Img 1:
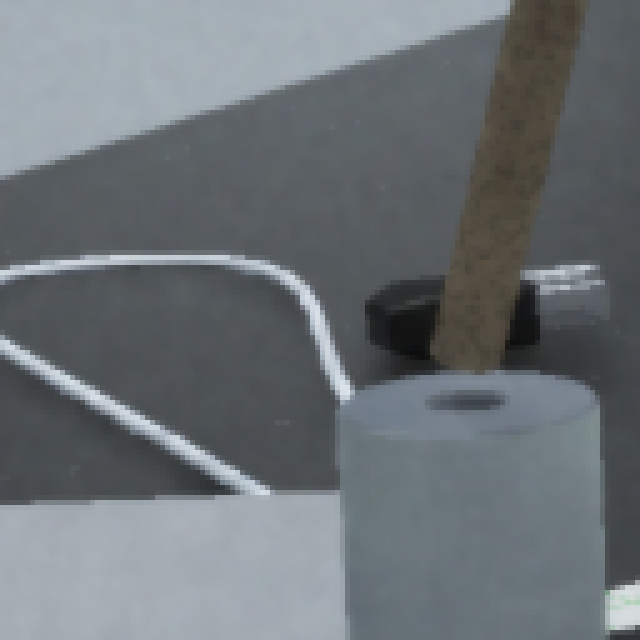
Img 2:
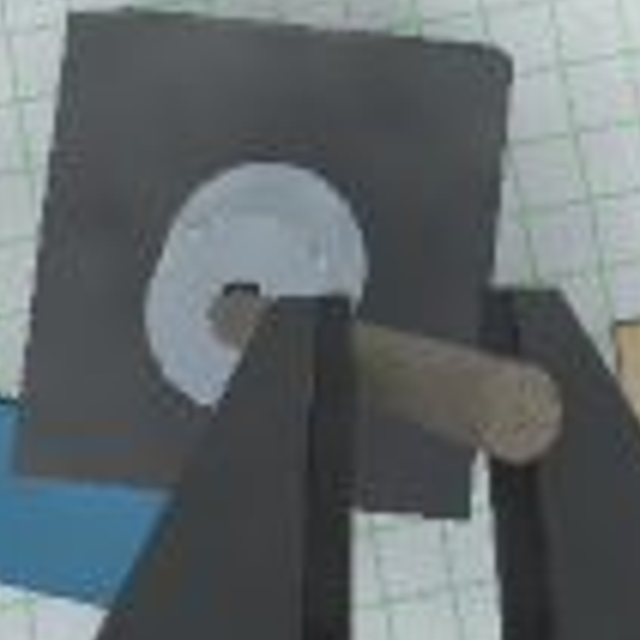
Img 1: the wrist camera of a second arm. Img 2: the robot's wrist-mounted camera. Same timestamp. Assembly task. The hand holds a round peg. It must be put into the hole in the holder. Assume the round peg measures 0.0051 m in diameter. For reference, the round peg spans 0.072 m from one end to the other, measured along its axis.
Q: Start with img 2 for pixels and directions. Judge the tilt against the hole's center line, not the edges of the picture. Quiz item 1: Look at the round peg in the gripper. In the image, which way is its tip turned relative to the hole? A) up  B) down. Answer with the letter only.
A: B
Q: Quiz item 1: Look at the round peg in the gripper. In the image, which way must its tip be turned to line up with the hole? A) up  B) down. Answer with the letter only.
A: A
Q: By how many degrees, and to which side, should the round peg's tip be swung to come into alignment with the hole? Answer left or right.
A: 18 degrees, right
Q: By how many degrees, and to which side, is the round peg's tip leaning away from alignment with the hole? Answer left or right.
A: 18 degrees, left
